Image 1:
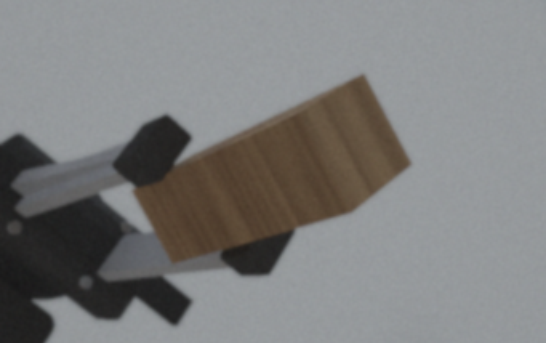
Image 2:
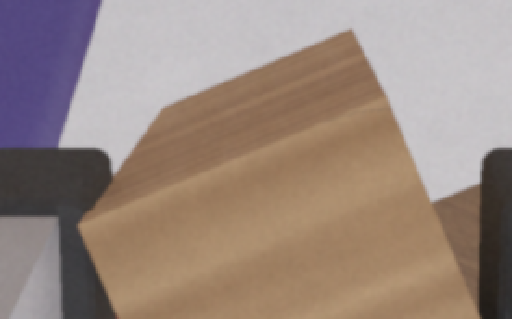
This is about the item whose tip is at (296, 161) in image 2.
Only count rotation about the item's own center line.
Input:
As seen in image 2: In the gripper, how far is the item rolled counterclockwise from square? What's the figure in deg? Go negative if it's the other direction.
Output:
22.8
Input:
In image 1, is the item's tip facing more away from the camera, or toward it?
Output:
toward
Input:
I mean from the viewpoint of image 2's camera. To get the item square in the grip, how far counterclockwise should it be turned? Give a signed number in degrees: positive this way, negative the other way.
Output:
-22.8
